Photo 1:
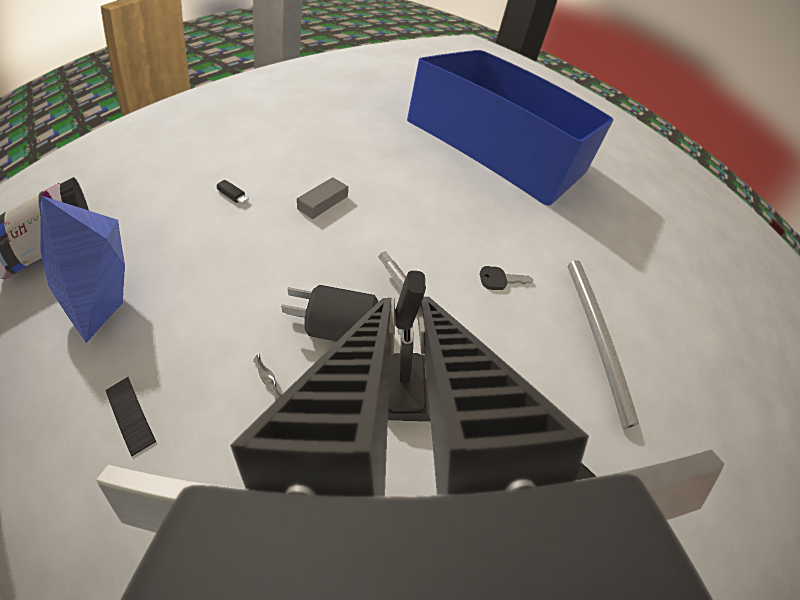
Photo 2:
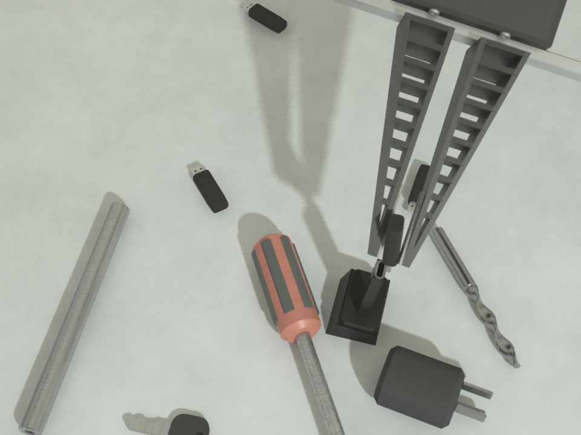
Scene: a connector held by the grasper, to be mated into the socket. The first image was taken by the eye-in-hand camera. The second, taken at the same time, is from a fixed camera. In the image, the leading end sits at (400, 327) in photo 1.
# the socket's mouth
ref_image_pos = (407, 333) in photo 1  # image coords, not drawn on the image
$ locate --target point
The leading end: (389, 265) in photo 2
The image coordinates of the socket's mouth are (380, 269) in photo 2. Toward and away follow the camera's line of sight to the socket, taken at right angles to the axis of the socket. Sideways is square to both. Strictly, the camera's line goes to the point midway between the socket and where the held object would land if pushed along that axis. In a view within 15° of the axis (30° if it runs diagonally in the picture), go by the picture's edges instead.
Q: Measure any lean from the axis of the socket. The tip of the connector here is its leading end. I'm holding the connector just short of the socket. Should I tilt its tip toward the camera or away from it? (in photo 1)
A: Toward the camera.
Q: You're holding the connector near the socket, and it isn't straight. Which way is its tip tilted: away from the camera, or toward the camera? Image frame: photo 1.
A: away
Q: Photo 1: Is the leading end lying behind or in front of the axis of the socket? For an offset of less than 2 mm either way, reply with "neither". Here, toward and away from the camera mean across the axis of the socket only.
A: neither
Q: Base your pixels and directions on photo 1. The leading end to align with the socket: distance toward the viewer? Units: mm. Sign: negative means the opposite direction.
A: -0.2
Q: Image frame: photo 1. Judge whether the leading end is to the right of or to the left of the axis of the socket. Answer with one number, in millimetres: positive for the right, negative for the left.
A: -3.2
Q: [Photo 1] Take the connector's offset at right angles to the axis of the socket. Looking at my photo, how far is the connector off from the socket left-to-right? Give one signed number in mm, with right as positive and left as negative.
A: -3.2 mm
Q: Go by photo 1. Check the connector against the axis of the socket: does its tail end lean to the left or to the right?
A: right
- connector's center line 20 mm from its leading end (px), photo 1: (409, 302)
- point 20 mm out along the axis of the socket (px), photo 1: (409, 307)
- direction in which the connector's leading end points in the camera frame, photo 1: [-0.17, 0.55, 0.82]
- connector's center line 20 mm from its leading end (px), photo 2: (393, 241)
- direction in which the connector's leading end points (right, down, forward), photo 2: [0.01, 0.61, 0.79]
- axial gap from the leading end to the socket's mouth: 5.4 mm
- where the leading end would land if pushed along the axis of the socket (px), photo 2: (387, 271)
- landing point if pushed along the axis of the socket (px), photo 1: (400, 333)
